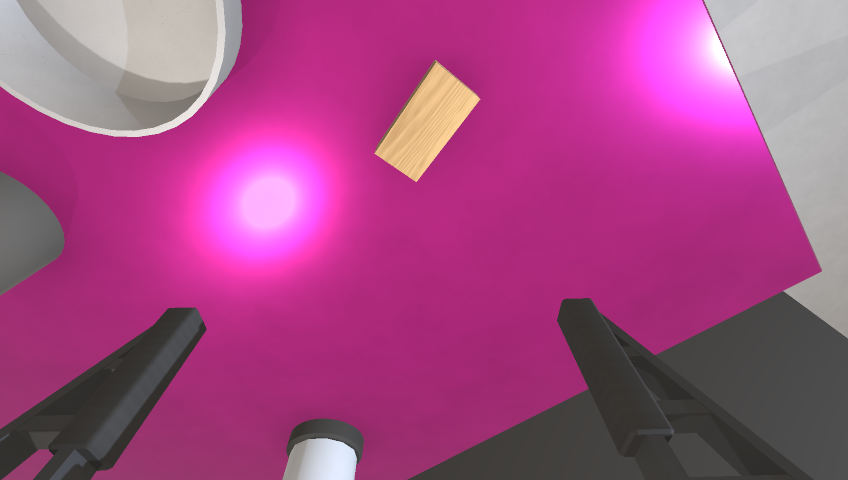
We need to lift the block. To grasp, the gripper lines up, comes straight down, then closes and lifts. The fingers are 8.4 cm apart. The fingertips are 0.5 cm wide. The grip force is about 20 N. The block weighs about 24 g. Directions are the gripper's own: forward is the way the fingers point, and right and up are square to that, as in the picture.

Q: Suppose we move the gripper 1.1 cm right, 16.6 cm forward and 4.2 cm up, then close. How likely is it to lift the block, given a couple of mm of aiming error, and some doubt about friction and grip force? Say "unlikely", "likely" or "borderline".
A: unlikely

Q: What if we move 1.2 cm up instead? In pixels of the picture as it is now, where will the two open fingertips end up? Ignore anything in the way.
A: [184, 277] and [568, 268]

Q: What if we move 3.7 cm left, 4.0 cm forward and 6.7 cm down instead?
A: [218, 367] and [412, 362]

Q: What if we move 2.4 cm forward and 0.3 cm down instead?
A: [248, 268] and [529, 262]

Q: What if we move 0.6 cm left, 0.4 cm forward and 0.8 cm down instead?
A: [200, 331] and [526, 324]

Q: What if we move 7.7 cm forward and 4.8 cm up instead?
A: [269, 59] and [509, 54]

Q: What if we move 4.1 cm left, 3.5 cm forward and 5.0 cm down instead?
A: [188, 349] and [400, 344]

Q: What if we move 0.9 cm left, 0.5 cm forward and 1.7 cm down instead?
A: [199, 351] and [506, 344]
